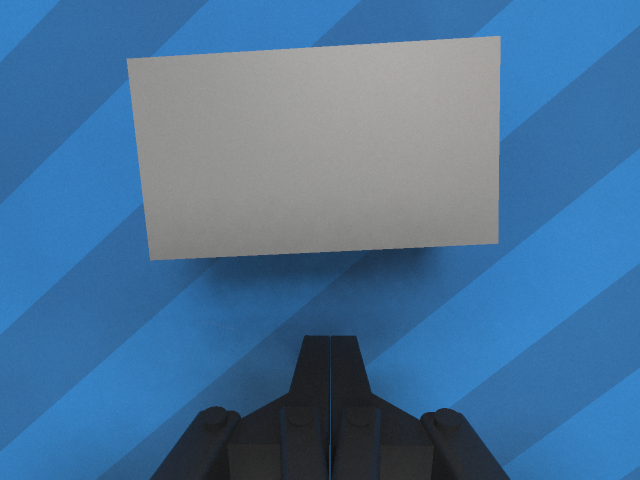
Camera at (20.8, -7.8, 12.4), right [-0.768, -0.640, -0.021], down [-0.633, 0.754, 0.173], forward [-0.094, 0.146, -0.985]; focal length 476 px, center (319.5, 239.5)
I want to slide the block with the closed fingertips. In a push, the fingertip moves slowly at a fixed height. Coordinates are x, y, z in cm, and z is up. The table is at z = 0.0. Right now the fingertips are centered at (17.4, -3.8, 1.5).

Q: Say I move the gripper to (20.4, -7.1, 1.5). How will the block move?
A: It slides along with almost no turn.

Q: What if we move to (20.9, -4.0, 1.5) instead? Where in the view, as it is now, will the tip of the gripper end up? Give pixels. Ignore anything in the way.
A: (222, 277)

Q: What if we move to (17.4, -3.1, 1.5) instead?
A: (311, 395)

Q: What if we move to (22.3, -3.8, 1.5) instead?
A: (171, 249)

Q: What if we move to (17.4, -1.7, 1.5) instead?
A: (277, 434)
